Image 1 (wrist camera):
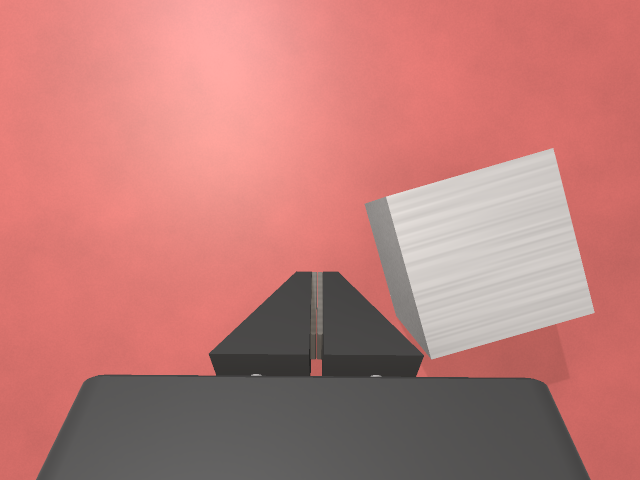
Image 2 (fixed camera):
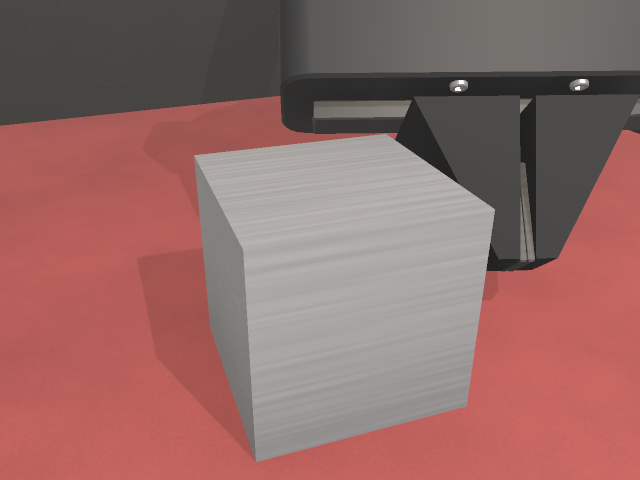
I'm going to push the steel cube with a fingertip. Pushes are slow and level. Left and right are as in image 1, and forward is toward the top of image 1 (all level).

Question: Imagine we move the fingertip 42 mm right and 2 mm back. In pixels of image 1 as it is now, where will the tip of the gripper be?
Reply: (419, 289)

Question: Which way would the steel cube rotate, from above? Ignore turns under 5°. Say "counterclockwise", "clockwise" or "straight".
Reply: counterclockwise
